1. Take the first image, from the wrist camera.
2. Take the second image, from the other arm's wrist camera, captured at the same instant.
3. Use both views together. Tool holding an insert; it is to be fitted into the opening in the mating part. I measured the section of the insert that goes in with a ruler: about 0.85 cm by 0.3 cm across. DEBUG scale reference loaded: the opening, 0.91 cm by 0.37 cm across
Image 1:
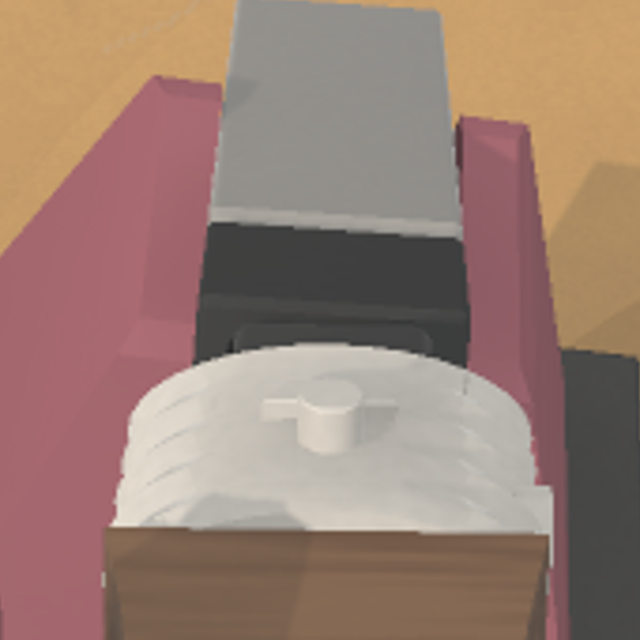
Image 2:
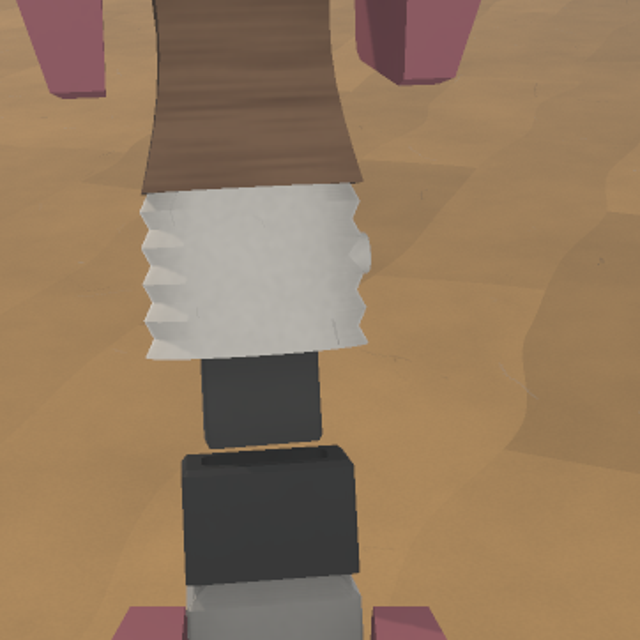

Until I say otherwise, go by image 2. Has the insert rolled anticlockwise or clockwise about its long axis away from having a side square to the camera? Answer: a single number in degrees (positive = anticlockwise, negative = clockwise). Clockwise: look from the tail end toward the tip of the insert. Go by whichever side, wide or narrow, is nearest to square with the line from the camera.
+7

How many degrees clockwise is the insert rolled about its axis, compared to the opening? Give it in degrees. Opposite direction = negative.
-3

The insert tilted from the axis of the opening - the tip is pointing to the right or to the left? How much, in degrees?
0°

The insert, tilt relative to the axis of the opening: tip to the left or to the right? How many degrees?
0°

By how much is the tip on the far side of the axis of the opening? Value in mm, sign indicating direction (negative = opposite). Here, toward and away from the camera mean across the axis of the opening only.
+1.4

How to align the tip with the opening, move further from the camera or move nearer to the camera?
Nearer
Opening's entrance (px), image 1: [329, 376]
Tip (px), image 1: [332, 355]
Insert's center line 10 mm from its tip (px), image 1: [329, 479]
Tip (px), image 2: [263, 441]
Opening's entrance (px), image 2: [265, 457]
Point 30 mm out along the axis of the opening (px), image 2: [245, 42]
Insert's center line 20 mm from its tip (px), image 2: [248, 167]
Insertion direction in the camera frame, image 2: [0.05, 0.99, -0.09]
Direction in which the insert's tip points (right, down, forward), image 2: [0.06, 0.99, -0.10]
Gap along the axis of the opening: 0.8 mm
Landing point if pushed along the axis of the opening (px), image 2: [263, 453]
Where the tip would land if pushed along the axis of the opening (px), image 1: [332, 346]

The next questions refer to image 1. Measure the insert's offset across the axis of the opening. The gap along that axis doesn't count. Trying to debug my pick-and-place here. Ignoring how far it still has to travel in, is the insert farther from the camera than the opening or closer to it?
Closer

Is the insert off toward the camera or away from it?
toward
